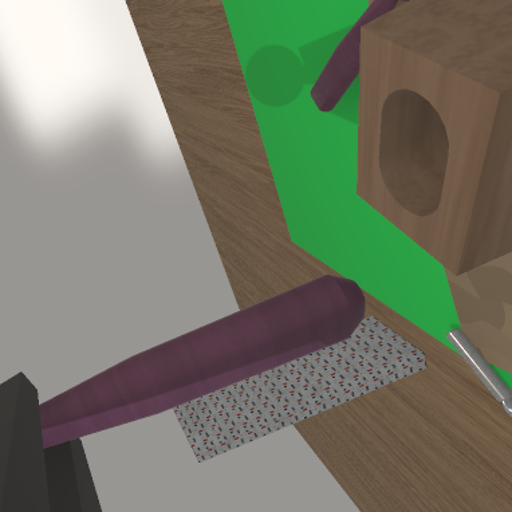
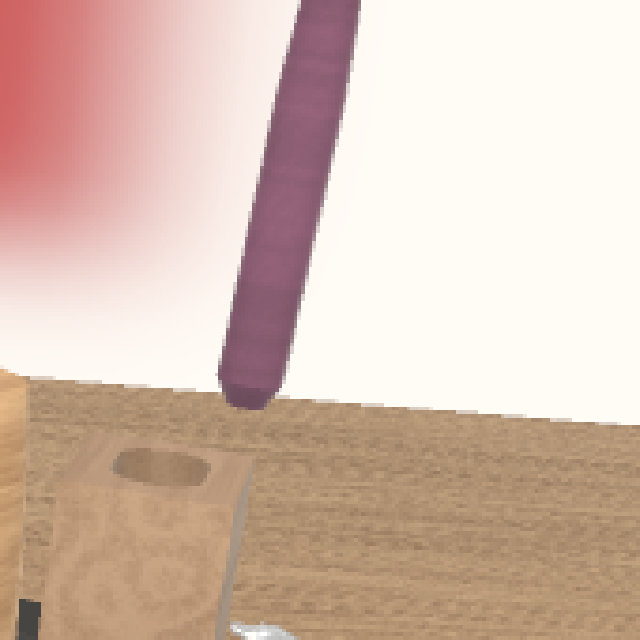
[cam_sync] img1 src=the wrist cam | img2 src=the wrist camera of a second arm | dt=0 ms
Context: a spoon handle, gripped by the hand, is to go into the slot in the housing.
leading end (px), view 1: [356, 299]
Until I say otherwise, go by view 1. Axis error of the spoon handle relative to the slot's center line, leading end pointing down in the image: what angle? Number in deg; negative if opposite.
2.1
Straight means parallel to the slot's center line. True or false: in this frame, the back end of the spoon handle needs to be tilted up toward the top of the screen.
False
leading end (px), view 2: [245, 402]
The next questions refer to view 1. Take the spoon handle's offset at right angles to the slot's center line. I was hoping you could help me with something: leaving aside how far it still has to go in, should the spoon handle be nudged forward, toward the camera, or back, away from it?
forward
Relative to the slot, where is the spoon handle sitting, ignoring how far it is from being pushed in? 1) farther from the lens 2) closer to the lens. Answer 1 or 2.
1
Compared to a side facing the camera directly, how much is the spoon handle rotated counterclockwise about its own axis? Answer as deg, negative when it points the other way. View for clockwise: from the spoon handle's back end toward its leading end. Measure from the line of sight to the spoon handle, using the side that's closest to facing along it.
33.1
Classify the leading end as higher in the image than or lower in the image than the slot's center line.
lower
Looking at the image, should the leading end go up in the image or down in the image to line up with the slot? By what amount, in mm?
up, 17.2 mm
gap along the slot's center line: 2.1 mm
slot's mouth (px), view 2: [161, 467]
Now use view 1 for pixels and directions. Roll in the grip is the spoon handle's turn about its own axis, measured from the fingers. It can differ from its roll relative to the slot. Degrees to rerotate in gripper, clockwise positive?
-20.9°
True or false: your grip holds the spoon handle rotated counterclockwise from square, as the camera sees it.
False
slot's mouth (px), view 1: [410, 156]
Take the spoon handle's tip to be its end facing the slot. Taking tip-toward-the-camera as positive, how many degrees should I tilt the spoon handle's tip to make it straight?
-1.6 degrees
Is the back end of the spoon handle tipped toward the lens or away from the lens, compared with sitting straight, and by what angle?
Away from the lens, 1.6°
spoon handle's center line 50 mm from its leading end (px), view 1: [124, 393]
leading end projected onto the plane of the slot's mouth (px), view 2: [243, 415]
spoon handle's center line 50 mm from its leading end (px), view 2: [319, 58]
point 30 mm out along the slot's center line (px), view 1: [205, 256]
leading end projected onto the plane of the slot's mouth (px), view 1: [366, 294]
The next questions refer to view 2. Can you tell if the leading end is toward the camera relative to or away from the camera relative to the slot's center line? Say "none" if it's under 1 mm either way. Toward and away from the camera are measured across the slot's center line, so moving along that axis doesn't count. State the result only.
away
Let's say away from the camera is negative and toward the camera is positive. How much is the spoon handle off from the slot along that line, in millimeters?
-38.4 mm
